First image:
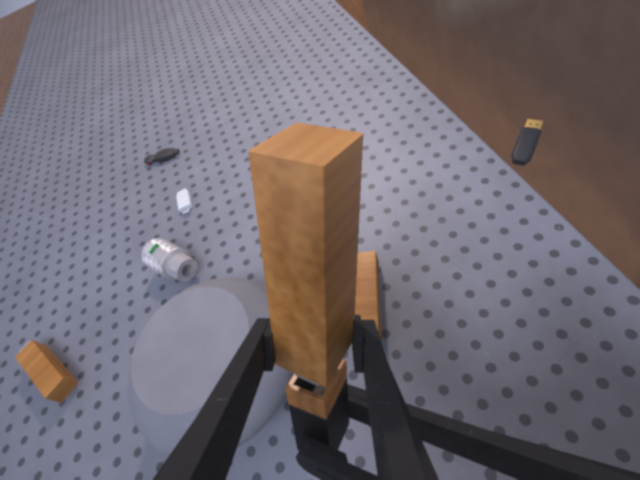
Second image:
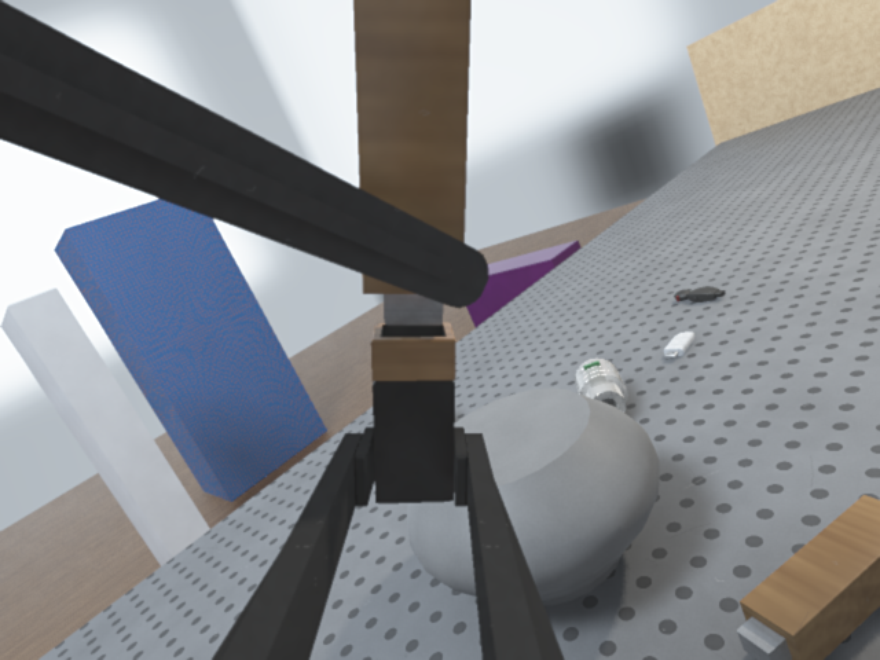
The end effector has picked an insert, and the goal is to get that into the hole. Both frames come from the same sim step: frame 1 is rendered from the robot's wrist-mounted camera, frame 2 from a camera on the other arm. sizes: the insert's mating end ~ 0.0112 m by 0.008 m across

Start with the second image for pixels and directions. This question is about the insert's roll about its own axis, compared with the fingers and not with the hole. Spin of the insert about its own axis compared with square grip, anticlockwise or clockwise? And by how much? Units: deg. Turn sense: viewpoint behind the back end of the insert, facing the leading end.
26° clockwise
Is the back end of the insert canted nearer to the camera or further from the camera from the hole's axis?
Nearer
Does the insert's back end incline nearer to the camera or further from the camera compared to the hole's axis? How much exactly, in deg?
3° nearer
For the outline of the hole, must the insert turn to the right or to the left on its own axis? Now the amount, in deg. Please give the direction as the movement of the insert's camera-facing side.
2° right
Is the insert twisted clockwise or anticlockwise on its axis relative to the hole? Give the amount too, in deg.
2° clockwise
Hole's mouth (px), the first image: (316, 373)
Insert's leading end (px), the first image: (316, 367)
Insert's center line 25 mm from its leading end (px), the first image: (314, 306)
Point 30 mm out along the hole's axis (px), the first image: (307, 298)
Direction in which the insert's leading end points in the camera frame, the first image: [0.02, 0.82, 0.57]
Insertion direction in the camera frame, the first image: [0.07, 0.83, 0.55]
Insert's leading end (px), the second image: (414, 318)
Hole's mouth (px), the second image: (413, 330)
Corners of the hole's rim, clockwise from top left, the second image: (382, 324), (443, 324), (446, 336), (379, 337)
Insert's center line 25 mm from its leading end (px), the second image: (413, 187)
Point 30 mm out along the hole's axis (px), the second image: (411, 172)
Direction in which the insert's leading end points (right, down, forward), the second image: [-0.01, 0.95, 0.32]
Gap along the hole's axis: 2.4 mm
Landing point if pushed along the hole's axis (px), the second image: (414, 330)
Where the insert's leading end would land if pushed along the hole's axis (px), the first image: (316, 372)
